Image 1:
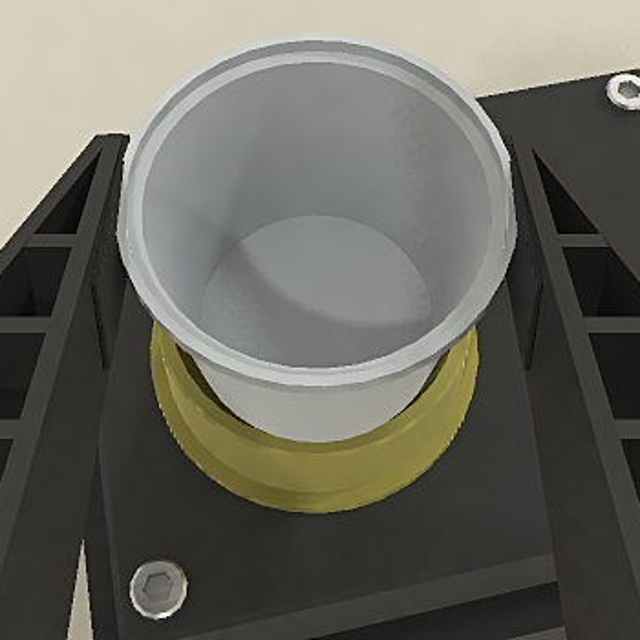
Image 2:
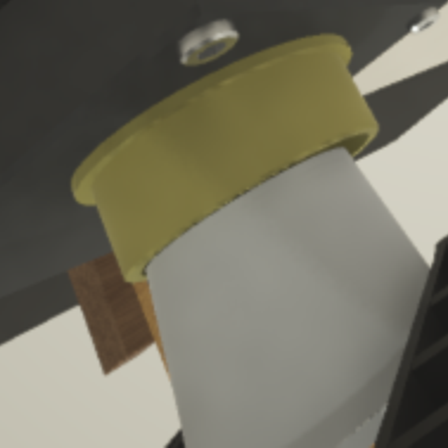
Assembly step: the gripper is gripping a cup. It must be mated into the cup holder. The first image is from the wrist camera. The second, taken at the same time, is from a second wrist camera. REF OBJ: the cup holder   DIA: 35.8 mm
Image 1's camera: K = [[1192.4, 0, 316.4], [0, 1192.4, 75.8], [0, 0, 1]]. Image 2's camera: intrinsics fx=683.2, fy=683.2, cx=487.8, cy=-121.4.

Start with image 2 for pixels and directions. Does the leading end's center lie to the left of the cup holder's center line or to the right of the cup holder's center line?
left

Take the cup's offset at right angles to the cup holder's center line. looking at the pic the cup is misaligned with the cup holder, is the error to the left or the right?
to the left

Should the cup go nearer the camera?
No

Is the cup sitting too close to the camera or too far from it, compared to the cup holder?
Too close

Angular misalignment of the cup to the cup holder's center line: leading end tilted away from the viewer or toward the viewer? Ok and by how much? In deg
0.0 degrees
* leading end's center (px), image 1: x=316, y=320
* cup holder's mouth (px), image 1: x=314, y=298
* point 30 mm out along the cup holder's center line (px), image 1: x=313, y=172
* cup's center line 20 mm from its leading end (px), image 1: x=316, y=243
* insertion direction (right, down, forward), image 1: [0.00, 0.59, 0.81]
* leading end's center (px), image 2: x=253, y=207
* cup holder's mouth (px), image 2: x=264, y=201
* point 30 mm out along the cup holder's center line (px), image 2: x=359, y=403
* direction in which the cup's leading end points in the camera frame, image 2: [-0.54, -0.77, 0.34]
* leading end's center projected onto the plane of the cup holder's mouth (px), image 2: x=252, y=206
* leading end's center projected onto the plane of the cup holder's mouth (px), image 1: x=316, y=321
